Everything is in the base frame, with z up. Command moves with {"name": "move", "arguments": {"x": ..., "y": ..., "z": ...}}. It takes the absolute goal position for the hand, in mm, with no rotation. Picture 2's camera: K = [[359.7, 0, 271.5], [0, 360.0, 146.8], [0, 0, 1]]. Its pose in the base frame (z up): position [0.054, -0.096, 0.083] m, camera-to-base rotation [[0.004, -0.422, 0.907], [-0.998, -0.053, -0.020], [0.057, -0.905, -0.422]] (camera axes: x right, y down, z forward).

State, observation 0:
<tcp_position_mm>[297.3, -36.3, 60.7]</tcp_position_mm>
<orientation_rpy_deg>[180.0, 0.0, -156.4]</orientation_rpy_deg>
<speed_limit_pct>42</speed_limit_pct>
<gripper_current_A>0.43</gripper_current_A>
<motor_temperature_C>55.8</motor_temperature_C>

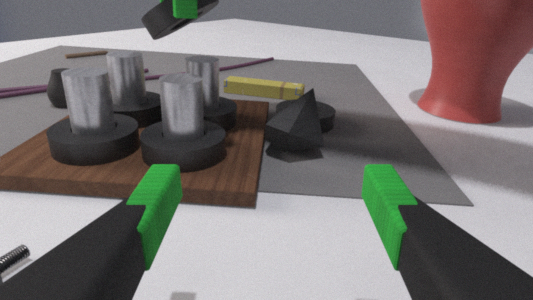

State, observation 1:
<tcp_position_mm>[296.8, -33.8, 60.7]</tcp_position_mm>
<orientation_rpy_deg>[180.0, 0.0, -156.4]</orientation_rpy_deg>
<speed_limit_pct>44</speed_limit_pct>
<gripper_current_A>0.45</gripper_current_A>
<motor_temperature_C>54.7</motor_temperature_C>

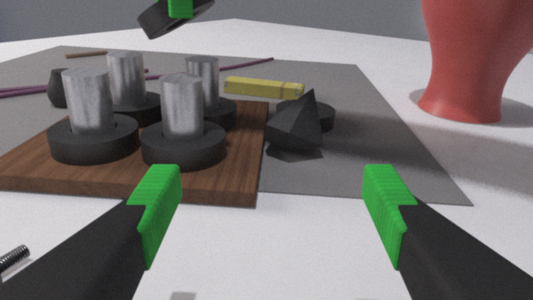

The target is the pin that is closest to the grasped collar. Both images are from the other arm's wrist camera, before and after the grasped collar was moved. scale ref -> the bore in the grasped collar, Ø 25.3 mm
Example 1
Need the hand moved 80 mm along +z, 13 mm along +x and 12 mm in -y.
{"name": "move", "arguments": {"x": 309.8, "y": -45.8, "z": 140.7}}
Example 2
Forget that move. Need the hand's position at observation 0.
[297.3, -36.3, 60.7]
